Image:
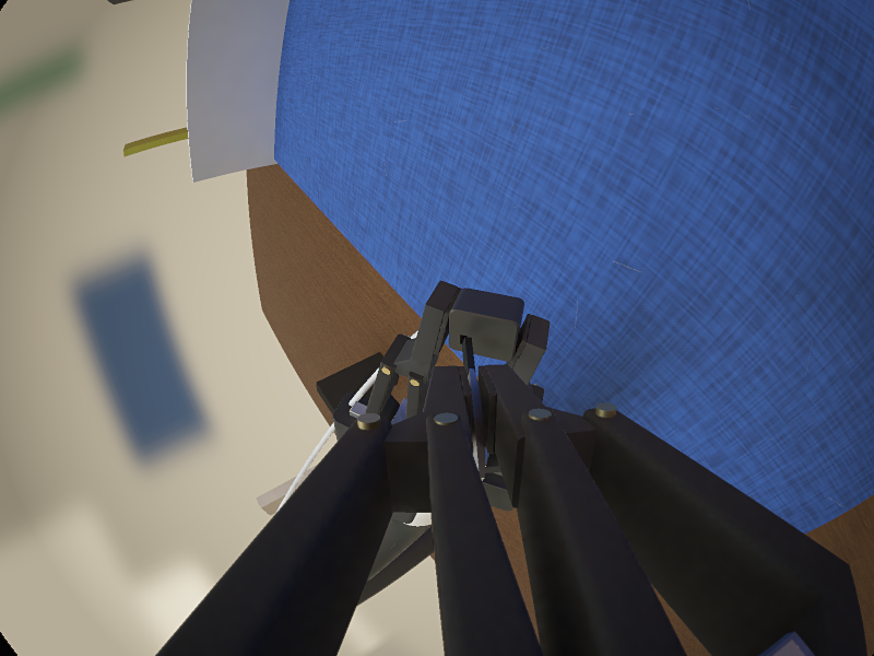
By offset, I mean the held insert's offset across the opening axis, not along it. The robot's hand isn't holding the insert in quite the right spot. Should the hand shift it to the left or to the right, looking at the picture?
It should shift it to the left.
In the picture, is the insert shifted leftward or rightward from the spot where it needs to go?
It's shifted rightward.
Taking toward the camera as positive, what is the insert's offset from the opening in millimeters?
3.9 mm
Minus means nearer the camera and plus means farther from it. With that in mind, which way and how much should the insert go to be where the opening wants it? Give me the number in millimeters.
+3.9 mm
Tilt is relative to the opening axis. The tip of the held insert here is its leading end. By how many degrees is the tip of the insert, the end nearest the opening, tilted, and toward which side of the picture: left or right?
20° to the left
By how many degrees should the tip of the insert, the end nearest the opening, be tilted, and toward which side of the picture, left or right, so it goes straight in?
20° to the right
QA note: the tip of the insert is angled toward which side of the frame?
Left
